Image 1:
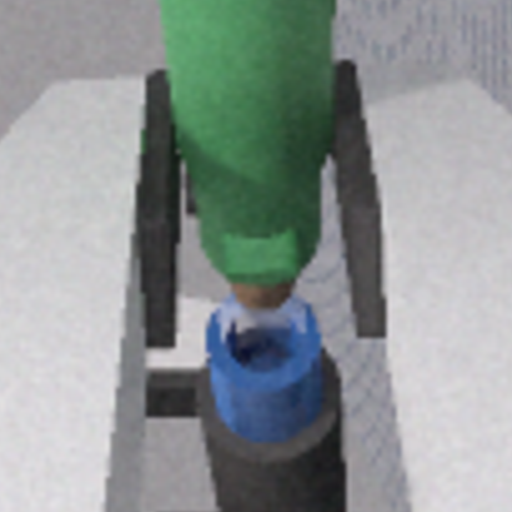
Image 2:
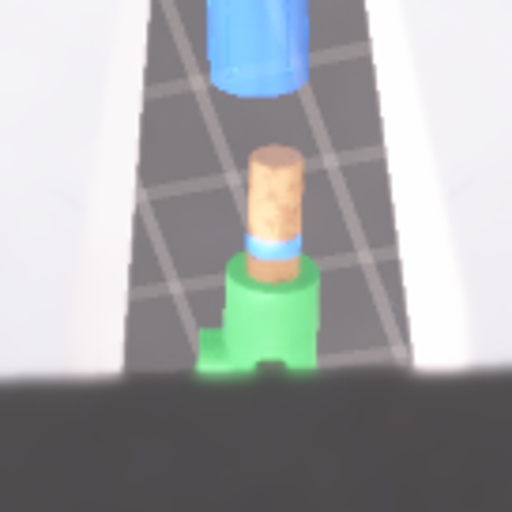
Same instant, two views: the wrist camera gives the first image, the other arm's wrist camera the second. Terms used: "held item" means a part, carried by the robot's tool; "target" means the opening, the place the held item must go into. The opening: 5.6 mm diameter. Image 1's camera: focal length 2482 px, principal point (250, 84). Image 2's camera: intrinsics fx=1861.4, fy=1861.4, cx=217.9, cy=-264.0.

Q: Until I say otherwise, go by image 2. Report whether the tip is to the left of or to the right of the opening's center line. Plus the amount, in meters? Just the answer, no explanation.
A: right, 0.001 m
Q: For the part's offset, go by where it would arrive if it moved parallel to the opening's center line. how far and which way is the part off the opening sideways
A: 1 mm right
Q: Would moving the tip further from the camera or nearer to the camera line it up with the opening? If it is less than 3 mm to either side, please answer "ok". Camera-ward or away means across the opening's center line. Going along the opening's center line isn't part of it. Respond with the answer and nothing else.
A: ok
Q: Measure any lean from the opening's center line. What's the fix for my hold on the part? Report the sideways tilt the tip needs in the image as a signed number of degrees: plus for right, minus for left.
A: -3°
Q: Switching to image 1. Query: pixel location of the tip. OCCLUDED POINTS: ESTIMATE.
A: (262, 282)
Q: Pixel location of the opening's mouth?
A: (262, 337)
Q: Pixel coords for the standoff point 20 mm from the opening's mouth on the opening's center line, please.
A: (250, 233)
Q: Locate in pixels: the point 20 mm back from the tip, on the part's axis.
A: (257, 184)
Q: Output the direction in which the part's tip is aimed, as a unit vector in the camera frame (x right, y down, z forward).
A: [0.02, 0.41, 0.91]
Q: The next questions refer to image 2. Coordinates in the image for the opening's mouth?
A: (259, 77)
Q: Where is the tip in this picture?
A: (276, 156)
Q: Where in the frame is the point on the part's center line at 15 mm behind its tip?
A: (271, 305)
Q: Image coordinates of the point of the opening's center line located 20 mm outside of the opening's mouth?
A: (265, 282)
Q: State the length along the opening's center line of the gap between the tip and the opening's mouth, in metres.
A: 0.008 m
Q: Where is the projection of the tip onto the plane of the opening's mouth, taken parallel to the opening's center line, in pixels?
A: (274, 75)
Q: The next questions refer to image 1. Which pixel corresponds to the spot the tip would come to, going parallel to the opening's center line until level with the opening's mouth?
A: (267, 320)
